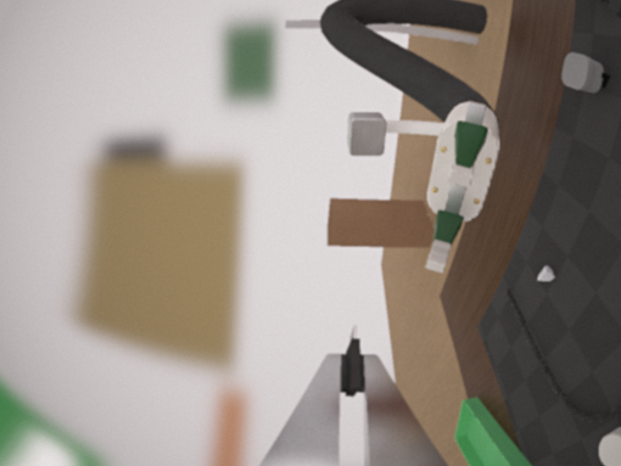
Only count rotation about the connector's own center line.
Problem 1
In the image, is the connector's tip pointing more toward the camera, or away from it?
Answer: away
